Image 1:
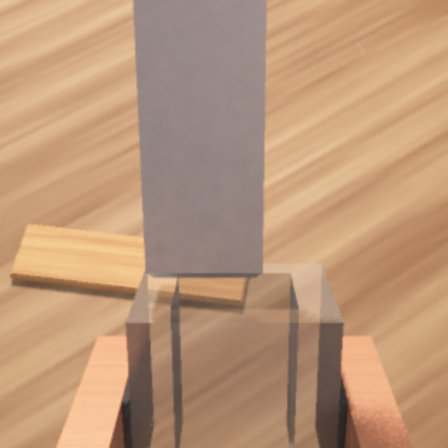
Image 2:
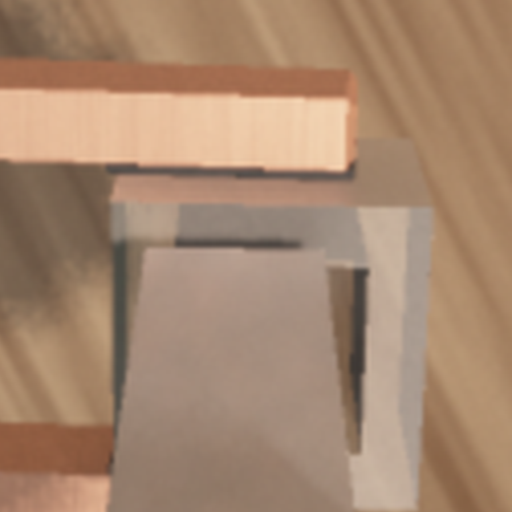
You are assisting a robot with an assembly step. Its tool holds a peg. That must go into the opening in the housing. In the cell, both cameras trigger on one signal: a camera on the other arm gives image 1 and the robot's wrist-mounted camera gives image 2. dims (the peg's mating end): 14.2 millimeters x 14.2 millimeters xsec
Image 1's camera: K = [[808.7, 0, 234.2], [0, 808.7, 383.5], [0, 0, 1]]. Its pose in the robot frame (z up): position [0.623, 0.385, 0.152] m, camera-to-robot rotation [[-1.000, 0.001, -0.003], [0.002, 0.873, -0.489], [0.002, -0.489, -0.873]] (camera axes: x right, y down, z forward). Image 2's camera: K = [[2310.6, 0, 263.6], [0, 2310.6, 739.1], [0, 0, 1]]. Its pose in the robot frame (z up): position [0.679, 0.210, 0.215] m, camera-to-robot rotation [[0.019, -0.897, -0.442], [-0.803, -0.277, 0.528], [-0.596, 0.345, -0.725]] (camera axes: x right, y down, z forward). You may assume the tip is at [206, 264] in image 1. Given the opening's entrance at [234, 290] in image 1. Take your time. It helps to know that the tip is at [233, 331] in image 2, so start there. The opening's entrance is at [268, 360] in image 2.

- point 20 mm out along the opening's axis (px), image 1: [234, 135]
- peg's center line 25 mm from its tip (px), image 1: [203, 55]
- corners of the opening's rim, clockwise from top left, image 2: [172, 263], [369, 267], [361, 454], [172, 450]
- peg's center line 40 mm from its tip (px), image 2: [230, 504]
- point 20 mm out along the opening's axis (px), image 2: [271, 438]
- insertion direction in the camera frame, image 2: [-0.01, -0.44, 0.90]
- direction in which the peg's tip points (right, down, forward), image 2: [-0.01, -0.44, 0.90]
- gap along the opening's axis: 4.3 mm
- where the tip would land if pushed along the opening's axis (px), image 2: [233, 317]
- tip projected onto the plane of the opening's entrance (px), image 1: [206, 296]

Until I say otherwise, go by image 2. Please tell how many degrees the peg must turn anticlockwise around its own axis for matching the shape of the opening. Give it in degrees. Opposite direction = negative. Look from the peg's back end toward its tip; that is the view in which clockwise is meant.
0

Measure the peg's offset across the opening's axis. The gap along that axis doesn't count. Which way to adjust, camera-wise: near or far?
Far.

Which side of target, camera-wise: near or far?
Near.
